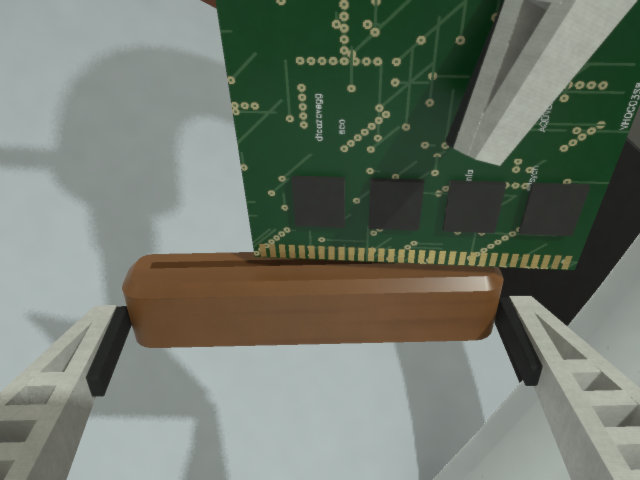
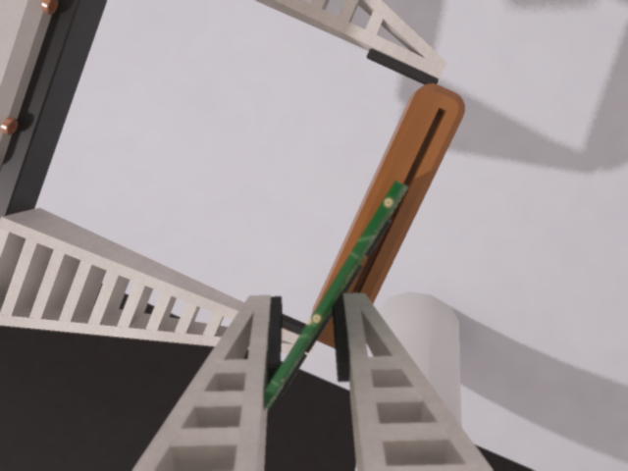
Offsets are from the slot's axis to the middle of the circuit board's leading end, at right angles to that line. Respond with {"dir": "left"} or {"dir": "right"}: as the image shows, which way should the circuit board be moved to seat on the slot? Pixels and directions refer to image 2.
{"dir": "right"}
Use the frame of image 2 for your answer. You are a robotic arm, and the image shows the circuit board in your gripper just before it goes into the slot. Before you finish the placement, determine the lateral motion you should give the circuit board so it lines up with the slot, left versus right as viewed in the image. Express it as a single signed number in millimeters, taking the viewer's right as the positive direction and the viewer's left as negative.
+12.6 mm
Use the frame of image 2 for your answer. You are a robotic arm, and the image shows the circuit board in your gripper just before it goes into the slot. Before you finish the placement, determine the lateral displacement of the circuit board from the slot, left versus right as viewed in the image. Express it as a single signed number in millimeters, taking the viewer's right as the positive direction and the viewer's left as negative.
-12.6 mm
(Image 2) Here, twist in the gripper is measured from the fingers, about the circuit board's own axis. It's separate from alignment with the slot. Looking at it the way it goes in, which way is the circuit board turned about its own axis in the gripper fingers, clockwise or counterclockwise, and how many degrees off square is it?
32° clockwise
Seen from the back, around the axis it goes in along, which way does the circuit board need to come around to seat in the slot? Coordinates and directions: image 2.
Counterclockwise
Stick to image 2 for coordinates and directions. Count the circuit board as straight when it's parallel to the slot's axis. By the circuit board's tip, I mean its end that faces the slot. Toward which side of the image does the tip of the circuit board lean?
Right
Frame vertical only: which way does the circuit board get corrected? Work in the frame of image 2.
Toward the top
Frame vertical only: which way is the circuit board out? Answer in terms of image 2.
Toward the bottom
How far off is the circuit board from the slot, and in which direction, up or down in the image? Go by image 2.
18.2 mm down
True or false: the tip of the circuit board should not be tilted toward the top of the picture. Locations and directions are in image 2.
False
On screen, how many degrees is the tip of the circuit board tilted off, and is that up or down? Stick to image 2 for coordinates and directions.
5°, down
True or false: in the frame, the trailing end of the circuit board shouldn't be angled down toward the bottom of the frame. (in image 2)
False
